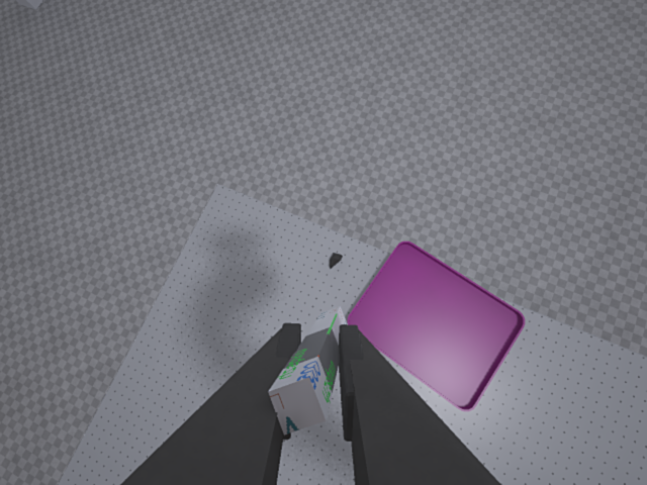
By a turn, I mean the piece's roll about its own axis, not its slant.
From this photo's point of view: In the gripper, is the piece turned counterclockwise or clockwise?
Counterclockwise
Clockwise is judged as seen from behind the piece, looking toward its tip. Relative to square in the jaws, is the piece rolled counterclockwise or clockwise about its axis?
Counterclockwise
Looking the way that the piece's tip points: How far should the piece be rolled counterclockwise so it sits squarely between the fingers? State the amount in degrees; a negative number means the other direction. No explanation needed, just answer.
-23
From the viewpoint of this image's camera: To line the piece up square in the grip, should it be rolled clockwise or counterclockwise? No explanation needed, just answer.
Clockwise
